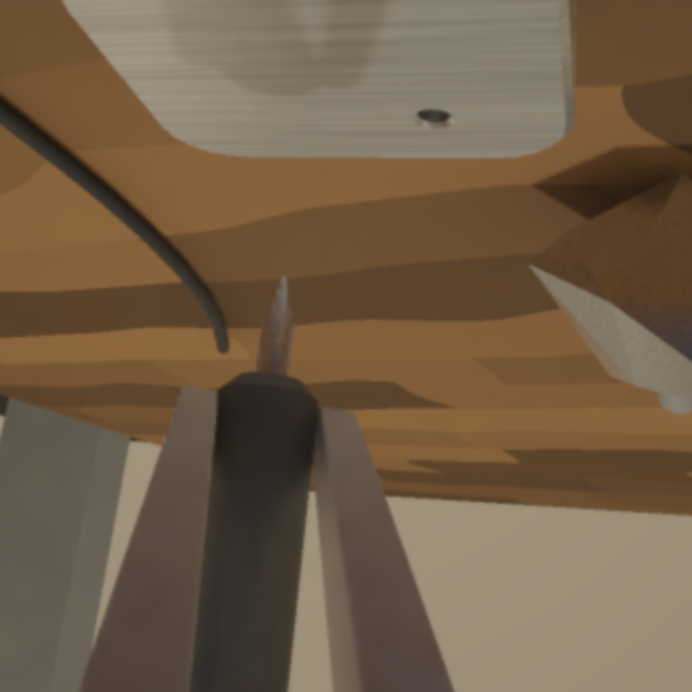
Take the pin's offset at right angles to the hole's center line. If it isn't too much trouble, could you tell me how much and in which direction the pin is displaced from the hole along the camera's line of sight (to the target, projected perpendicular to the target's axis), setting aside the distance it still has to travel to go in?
4.5 mm away from the camera

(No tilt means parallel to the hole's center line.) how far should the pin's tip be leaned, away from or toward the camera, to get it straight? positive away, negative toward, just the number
-2°

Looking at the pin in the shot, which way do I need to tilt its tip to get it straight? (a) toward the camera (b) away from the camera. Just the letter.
a

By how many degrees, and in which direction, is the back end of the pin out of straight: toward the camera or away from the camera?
2°, toward the camera

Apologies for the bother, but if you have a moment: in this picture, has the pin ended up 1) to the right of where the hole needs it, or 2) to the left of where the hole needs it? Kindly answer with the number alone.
2
